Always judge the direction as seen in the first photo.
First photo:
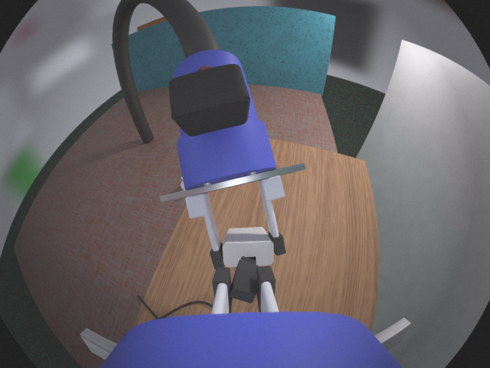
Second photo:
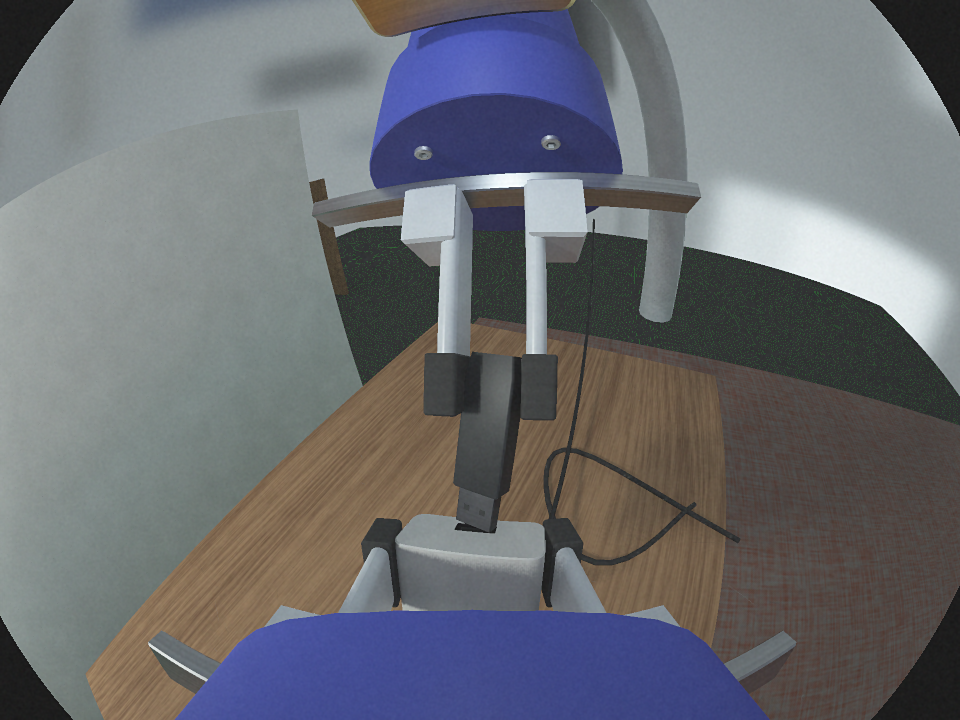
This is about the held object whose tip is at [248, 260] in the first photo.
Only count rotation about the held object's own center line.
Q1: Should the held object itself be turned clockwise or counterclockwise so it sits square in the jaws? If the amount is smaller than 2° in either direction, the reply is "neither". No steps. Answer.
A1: counterclockwise
